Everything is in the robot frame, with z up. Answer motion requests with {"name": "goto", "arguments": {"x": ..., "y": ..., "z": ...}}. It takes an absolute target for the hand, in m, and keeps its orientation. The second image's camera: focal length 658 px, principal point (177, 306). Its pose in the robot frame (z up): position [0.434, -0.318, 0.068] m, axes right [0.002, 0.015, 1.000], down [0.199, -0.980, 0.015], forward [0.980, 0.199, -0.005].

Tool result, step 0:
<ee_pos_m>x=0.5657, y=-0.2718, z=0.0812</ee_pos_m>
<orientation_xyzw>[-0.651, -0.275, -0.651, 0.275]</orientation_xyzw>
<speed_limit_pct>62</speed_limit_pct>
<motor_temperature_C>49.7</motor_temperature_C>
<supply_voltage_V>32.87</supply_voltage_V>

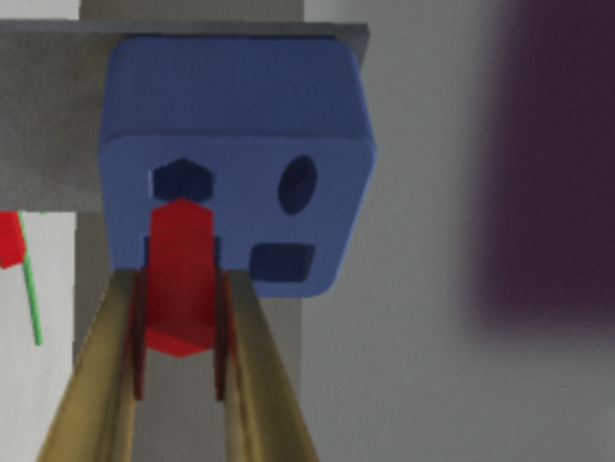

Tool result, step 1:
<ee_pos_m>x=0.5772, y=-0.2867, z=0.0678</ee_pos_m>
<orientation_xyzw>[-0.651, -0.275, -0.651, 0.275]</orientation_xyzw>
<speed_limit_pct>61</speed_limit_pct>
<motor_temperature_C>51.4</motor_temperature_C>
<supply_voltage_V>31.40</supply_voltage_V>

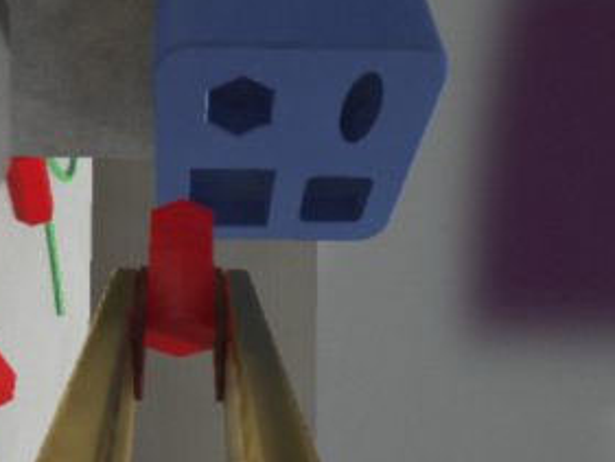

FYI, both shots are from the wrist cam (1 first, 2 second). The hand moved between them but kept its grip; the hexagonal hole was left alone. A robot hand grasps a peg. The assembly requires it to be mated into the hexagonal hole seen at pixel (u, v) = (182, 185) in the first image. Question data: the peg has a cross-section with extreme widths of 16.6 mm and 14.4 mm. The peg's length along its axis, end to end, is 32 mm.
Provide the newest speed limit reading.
61%
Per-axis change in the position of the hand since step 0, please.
x=0.0115, y=-0.0149, z=-0.0134
